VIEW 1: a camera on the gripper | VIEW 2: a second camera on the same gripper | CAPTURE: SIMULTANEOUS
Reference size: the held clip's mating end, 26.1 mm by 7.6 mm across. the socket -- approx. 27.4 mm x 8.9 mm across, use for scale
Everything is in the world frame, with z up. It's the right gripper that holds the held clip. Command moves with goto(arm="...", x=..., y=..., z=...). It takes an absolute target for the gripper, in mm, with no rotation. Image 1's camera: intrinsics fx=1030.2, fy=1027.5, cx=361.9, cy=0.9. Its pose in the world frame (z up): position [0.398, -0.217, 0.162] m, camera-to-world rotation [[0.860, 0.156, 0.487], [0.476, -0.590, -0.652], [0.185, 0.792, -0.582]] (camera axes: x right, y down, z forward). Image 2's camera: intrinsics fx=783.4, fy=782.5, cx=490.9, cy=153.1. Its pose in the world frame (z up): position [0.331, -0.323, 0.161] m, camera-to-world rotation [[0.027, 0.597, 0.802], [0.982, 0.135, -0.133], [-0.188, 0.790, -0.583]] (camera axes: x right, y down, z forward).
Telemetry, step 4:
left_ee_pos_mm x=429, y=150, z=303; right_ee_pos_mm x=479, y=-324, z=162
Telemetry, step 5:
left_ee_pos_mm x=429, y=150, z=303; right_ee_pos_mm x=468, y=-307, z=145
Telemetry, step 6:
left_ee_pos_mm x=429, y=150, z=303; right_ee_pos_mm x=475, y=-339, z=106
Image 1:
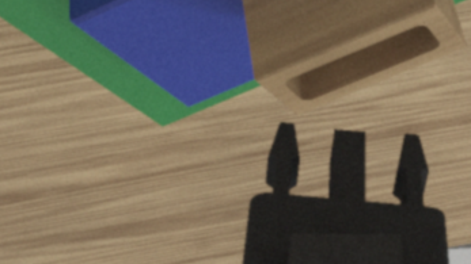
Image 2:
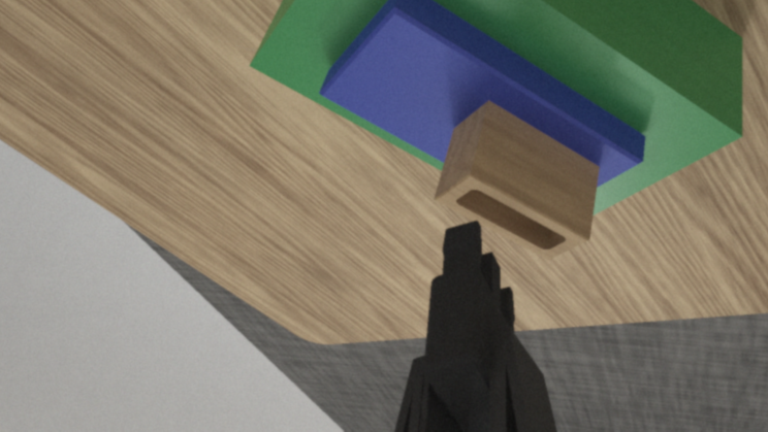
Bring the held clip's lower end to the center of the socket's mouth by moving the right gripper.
goto(arm="right", x=478, y=-334, z=92)
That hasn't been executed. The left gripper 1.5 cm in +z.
goto(arm="left", x=429, y=150, z=318)
